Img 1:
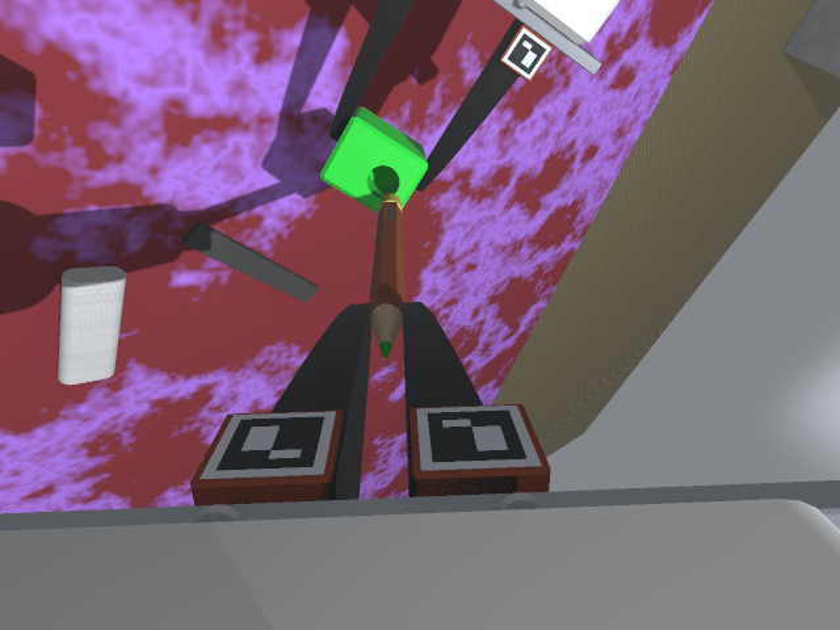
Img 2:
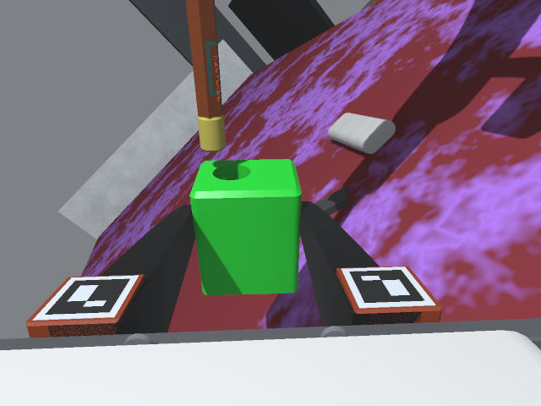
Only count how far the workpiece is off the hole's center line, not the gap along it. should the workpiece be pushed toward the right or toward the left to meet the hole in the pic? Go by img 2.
toward the right

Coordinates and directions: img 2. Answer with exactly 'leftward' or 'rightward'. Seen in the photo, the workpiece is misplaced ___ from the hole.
leftward

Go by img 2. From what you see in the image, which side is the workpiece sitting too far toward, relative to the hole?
The left

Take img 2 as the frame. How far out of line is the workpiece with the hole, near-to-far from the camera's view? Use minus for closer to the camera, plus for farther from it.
+6 mm

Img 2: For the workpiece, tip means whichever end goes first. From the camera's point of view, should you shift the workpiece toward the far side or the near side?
The near side

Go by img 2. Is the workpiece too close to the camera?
No.
